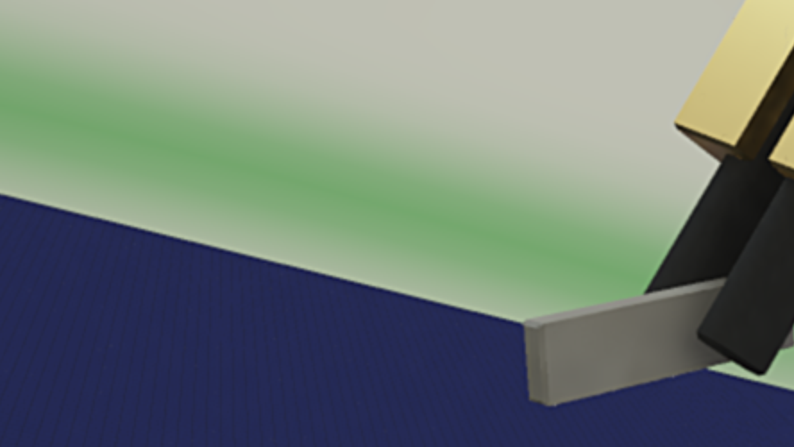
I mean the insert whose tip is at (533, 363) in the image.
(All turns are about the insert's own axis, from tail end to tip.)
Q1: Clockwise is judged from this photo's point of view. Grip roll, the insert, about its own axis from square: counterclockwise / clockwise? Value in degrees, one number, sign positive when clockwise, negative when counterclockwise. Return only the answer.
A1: -11.5
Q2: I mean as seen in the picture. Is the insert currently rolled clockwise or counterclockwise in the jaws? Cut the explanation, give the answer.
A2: Counterclockwise
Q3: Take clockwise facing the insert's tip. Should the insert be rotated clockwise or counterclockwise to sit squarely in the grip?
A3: Clockwise
